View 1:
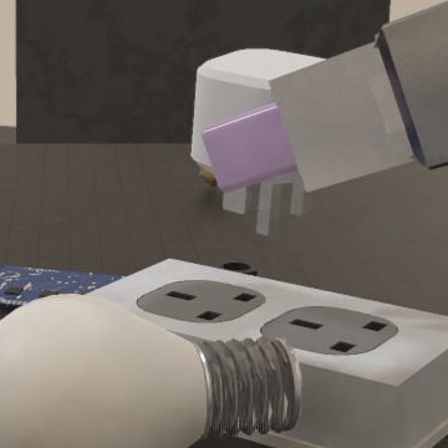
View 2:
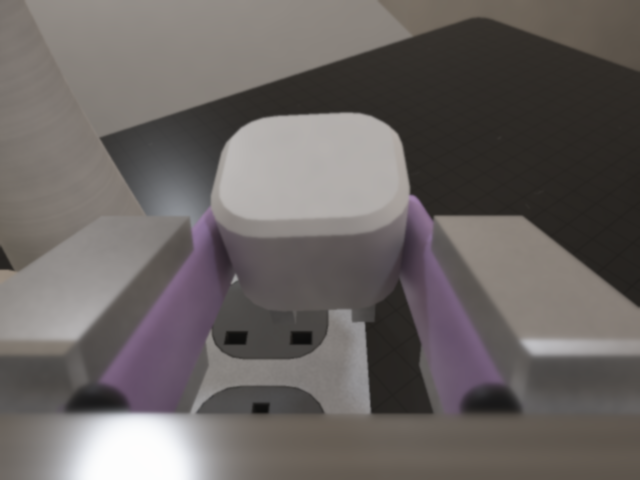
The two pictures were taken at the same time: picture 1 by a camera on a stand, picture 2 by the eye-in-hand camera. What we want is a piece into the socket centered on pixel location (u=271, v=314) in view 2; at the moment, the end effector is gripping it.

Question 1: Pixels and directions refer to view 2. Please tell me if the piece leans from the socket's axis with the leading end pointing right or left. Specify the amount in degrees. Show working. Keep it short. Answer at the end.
Leading end at [324, 289]
30 mm back along its center line: [316, 222]
If it were straight, that would be at [323, 215]
The difference has a component of 7.8 px left
At about 4.05 px/mm, that's 7.8 / 4.05 = 1.9 mm
Its tail end leans asin(1.9 / 30) = 4° that way, so its leading end points right
Final answer: Right, 4°
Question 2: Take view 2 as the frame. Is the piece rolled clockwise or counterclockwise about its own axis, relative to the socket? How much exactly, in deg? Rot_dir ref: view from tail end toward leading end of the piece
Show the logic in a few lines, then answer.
Across its leading end, its midline runs from [276, 291] to [371, 288]
Matched to the socket, that would run from [276, 291] to [371, 288]
So it's rolled about 0°
Final answer: 0°
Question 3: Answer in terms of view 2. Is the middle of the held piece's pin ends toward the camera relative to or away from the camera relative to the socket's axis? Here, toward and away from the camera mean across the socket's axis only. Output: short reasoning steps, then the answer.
View 2: leading end at [324, 289], socket at [271, 314]
View 1: leading end at [257, 216], socket at [201, 300]
Let g be the gap along the axis, d the offset away from view 2's camera, and s the offset to the right in view 2
s ≈ 17.6 mm
In view 2 it looks 4.3 mm out along the axis: 0.58 g + 0.81 d - 0.08 s = 4.3
In view 1 it looks 27.5 mm out along the axis: 0.95 g + 0.12 d + 0.29 s = 27.5
Solving: g = 24.9 mm, d = -10.8 mm
Final answer: Toward
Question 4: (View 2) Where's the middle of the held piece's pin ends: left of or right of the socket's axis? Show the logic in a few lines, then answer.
Leading end at [324, 289], socket at [271, 314]
Gap along the axis ≈ 24.9 mm
Pushed straight in, it lands at [324, 334]
Its miss has a component of 51.1 px right
Scale that way ≈ 2.9 px/mm
Offset = 51.1 / 2.9 = 17.6 mm
Final answer: Right
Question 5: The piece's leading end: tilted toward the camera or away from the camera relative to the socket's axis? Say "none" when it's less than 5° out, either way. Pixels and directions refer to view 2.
none
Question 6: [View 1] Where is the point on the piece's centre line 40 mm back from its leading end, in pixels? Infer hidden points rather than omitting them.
[268, 93]
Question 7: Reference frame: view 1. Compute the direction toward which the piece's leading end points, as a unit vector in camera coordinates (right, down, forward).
[-0.02, 0.93, 0.36]
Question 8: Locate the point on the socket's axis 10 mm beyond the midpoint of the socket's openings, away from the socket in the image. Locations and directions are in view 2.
[268, 297]
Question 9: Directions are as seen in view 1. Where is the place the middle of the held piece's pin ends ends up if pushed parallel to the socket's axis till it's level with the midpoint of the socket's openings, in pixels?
[253, 290]
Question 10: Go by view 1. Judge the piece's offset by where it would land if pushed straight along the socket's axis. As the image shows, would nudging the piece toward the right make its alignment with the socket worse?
Yes
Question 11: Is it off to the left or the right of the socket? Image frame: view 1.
right
